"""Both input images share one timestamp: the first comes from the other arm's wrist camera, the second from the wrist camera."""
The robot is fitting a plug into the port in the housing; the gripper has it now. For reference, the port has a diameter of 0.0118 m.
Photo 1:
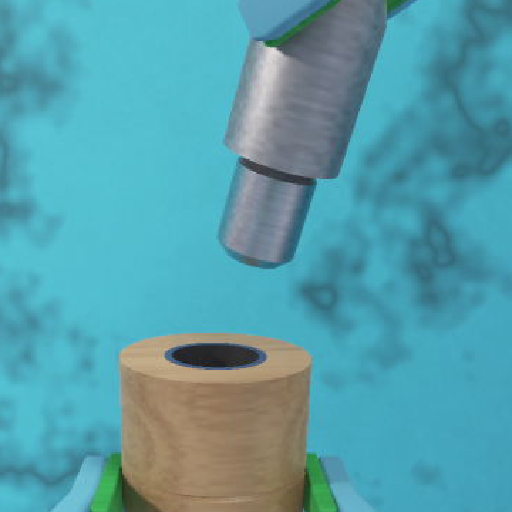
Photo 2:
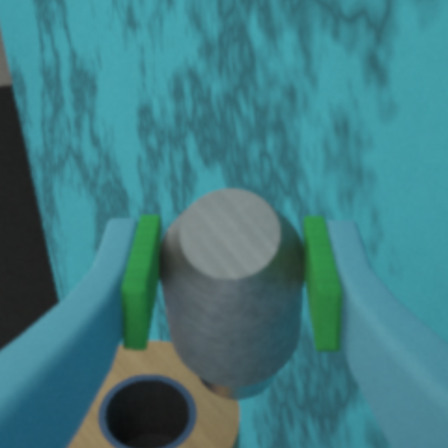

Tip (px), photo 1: (252, 257)
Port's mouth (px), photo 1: (215, 355)
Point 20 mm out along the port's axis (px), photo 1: (218, 200)
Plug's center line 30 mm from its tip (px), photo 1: (318, 29)
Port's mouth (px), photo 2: (147, 414)
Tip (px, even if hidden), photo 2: (237, 363)
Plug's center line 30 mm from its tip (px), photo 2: (231, 271)
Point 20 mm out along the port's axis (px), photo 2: (138, 326)
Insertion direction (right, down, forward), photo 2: [0.02, 0.64, 0.77]
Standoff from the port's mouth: 11.1 mm
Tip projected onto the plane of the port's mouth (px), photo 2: (237, 410)
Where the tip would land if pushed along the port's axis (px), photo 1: (249, 335)
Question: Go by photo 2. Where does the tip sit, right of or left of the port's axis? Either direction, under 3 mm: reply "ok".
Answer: Right
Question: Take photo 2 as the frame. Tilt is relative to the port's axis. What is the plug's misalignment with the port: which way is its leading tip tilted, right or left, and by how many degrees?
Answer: Right, 2.0 degrees
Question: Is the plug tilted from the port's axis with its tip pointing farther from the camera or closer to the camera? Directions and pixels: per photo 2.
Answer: Farther
